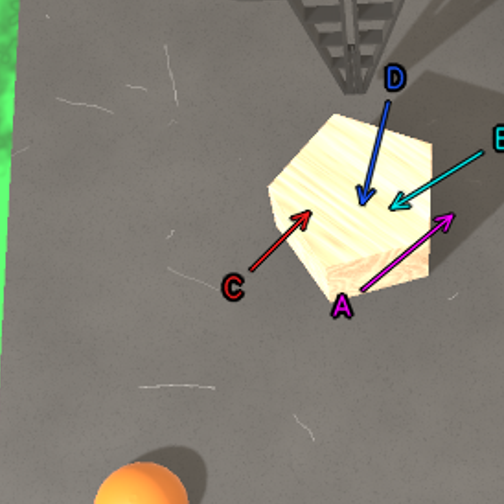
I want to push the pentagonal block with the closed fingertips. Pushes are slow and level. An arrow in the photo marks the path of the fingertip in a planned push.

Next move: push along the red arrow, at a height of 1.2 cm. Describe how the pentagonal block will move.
It slides, and turns clockwise by about 20° (seen from above).
